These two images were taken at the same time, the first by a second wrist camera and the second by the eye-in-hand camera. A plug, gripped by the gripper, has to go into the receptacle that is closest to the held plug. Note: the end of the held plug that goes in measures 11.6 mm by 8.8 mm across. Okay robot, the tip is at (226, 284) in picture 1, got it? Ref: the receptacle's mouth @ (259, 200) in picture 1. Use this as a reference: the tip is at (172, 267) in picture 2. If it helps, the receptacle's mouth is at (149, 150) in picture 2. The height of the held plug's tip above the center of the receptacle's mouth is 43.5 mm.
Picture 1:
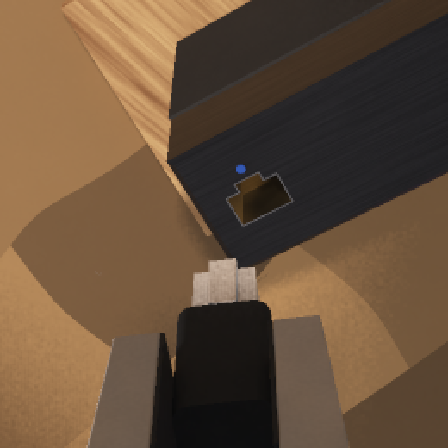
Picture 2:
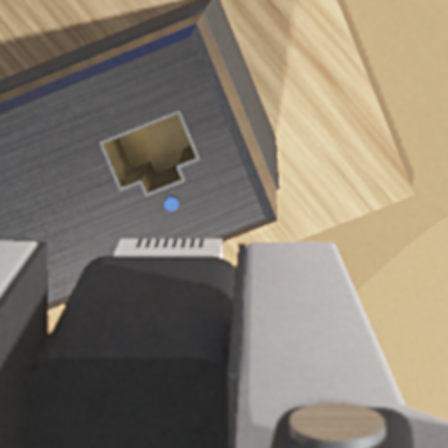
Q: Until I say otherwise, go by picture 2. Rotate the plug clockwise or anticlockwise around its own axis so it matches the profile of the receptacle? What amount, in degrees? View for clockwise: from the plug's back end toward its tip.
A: Anticlockwise, 22°

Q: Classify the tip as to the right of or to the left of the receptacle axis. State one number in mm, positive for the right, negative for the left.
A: +6.6

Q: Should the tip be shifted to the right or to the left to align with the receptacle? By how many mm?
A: Left, 6.6 mm

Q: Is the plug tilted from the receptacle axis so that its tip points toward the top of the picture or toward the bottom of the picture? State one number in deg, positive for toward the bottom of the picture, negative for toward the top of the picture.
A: 0

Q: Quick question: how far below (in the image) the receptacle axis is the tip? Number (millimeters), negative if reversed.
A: +5.3

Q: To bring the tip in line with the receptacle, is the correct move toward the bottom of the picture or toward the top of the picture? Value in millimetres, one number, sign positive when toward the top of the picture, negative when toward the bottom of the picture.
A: +5.3
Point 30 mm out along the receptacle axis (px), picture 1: (262, 268)
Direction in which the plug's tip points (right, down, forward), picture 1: [0.00, -0.61, 0.79]
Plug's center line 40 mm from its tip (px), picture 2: (135, 404)
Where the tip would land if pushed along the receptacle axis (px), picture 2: (193, 185)
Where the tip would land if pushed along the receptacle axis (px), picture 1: (227, 181)

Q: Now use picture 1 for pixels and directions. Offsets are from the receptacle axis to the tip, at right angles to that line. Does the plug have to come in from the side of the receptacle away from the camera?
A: No

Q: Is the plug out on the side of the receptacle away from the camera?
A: No

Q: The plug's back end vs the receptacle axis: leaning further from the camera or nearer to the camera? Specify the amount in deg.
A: 0°

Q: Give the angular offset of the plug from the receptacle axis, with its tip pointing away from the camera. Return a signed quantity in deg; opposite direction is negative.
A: 0
